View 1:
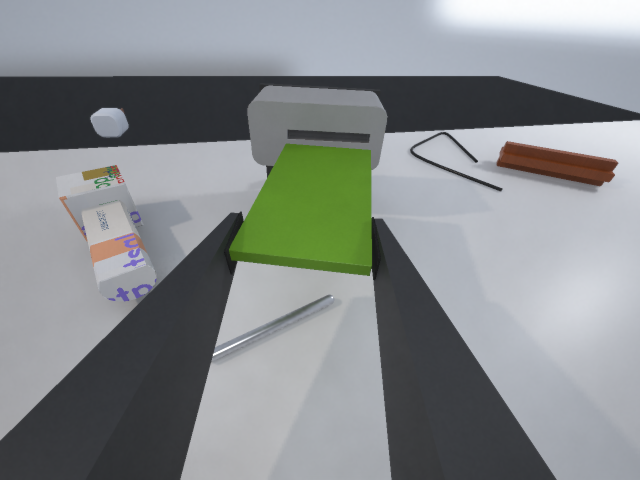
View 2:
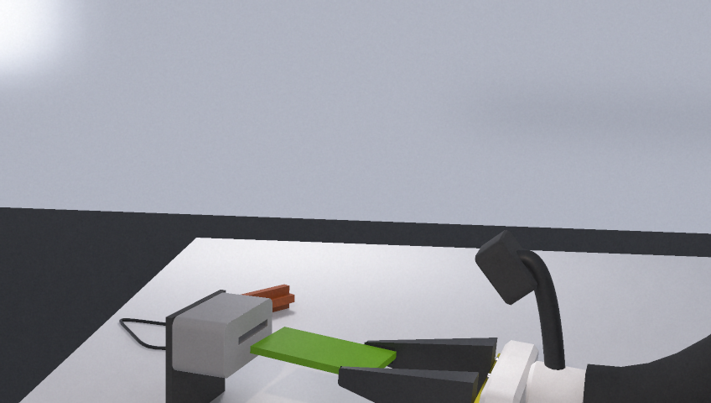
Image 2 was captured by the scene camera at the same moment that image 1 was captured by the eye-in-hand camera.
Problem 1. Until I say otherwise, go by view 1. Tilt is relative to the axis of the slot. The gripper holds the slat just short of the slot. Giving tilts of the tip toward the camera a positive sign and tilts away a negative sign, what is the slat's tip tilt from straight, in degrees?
+2.5°
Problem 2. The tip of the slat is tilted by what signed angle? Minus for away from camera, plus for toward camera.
+2.5°
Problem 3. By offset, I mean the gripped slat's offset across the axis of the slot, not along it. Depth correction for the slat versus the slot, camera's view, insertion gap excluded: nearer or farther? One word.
nearer
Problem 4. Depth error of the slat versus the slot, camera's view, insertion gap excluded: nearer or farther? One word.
farther
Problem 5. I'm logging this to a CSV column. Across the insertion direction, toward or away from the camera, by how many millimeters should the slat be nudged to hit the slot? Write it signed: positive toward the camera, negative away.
4.6
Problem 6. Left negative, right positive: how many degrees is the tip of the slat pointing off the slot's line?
5.7°
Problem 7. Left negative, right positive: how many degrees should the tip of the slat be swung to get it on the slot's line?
-5.7°
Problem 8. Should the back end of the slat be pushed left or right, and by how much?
Right, 5.7°
